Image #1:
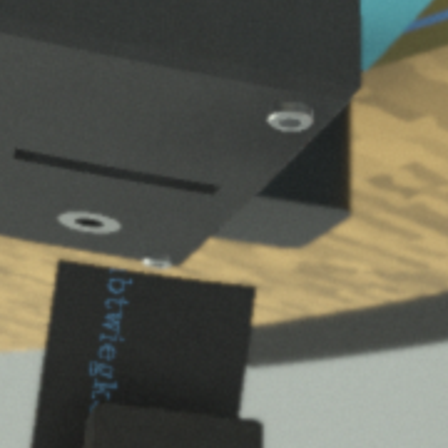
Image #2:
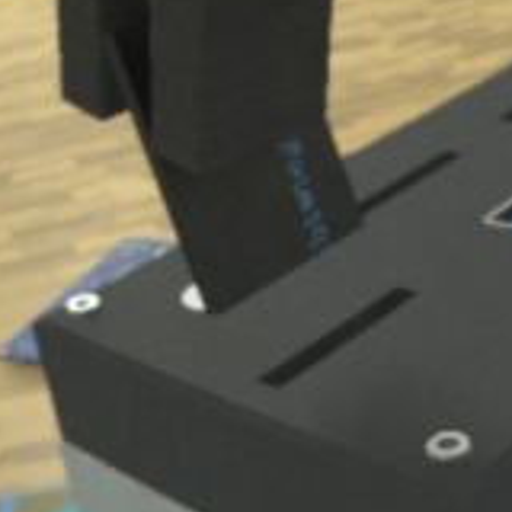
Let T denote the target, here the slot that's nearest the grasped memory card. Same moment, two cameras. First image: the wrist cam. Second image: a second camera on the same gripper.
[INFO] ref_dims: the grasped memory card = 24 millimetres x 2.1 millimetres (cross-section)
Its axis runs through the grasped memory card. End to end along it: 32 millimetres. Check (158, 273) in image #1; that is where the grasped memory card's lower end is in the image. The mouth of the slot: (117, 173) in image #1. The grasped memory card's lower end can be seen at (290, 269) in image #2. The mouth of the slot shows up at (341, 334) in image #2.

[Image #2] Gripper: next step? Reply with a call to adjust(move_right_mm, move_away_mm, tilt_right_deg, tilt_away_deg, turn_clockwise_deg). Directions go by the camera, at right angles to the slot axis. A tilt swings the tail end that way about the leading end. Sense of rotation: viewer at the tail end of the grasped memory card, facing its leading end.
adjust(4.7, 4.3, 11, -11, 0)
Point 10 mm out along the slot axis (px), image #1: (107, 250)
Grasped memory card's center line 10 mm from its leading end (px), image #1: (146, 355)
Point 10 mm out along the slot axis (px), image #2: (331, 260)
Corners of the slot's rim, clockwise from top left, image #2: (254, 380), (397, 286), (420, 292), (278, 389)
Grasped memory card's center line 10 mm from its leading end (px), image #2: (260, 187)
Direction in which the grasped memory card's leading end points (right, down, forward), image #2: [0.35, 0.94, 0.04]
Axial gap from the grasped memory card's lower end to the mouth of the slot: 11.8 mm
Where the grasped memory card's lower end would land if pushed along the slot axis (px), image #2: (304, 358)
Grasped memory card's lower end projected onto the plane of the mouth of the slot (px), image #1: (167, 182)
